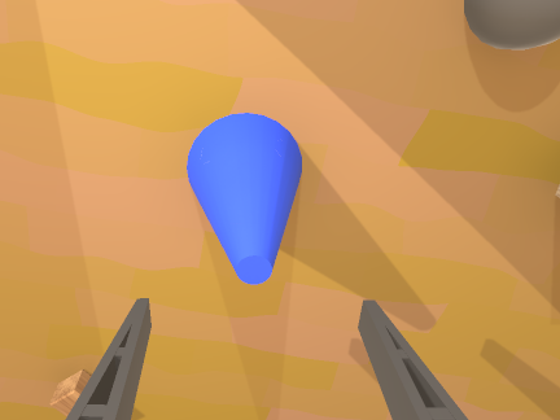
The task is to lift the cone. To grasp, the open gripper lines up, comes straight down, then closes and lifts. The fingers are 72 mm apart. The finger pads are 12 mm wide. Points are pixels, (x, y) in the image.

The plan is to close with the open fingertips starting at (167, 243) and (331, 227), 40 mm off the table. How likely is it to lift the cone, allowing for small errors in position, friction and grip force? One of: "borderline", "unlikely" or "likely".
borderline
